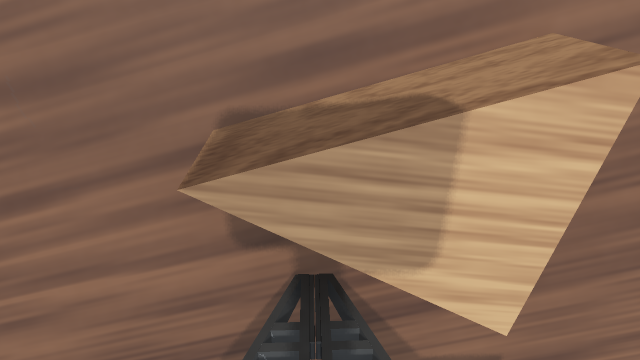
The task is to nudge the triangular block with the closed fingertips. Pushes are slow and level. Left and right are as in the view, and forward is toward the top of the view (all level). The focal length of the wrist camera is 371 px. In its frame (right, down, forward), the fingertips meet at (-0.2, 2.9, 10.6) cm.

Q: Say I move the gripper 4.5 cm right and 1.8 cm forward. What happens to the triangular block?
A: It slides, and turns counterclockwise by about 30° (seen from above).

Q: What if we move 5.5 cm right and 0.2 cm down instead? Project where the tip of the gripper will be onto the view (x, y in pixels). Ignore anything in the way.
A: (500, 273)
